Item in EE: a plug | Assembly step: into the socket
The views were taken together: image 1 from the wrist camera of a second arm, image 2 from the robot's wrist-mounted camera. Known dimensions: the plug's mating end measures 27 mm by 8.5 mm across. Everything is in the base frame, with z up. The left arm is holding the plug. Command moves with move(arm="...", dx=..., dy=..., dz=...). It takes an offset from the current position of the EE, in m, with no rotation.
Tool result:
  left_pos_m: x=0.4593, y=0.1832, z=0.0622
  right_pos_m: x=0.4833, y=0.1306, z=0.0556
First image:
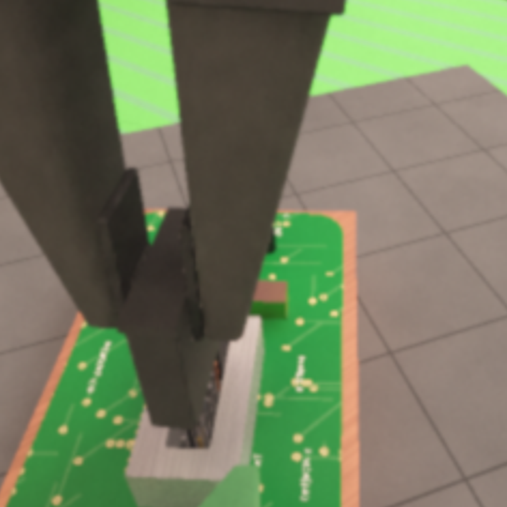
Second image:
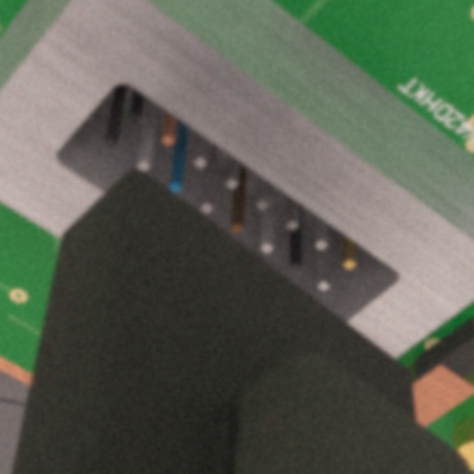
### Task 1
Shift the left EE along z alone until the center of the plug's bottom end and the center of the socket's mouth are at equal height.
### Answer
move(arm="left", dx=0.0000, dy=0.0000, dz=-0.0085)
